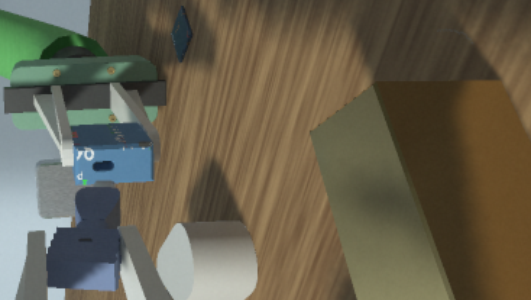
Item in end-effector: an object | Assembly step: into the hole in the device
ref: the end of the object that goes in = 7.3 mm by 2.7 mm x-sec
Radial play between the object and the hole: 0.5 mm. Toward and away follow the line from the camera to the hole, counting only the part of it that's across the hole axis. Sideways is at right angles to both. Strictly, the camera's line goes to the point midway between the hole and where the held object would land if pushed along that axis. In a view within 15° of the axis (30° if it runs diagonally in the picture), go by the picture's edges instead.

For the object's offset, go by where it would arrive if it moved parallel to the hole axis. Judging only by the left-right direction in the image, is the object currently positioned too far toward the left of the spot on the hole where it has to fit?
Yes

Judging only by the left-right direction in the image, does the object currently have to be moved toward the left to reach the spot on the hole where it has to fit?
No

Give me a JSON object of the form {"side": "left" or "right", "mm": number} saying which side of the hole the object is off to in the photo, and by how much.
{"side": "left", "mm": 1.9}

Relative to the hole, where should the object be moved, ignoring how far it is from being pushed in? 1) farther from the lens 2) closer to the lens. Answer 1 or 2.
1

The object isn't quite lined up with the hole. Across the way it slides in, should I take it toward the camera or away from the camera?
away

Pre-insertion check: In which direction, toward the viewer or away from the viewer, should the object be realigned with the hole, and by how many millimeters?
Away from the viewer, 2.2 mm

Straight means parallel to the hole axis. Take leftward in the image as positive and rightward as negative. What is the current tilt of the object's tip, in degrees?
-11°

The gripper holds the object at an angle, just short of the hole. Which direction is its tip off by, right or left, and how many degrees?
Right, 11 degrees
